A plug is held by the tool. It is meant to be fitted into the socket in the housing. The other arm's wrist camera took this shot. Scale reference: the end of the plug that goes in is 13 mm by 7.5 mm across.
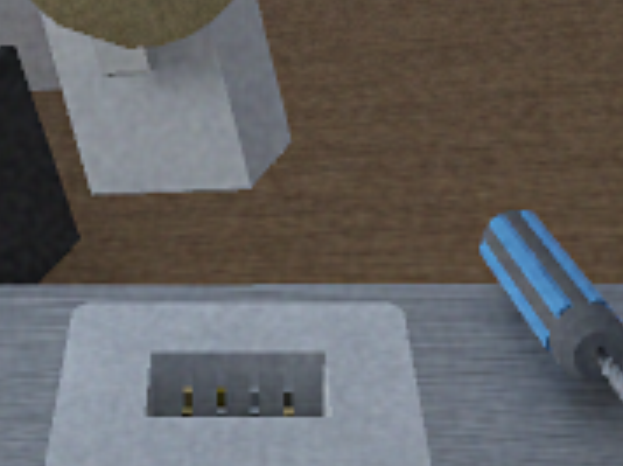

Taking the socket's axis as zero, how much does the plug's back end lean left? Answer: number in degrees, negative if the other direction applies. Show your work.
Tip at [192, 170]
10 mm back along its center line: [159, 42]
If it were straight, that would be at [191, 44]
The difference has a component of 32.7 px left
At about 14.14 px/mm, that's 32.7 / 14.14 = 2.3 mm
Its back end leans asin(2.3 / 10) = 13° that way, so its tip points right
So: 13
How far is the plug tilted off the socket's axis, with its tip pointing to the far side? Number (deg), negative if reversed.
-6
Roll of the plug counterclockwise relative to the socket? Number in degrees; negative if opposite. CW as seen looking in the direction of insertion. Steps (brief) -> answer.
Across its tip, its midline runs from [116, 174] to [273, 167]
Matched to the socket, that would run from [106, 189] to [279, 151]
So it's rolled about 24° clockwise
So: -24
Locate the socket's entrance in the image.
[238, 382]
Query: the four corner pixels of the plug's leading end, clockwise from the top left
[92, 197], [139, 152], [292, 144], [252, 191]
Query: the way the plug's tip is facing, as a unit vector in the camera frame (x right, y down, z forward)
[0.23, 0.95, 0.22]
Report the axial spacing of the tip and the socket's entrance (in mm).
15.8
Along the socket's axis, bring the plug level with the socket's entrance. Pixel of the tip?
[194, 355]
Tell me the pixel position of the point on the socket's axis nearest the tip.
[238, 193]
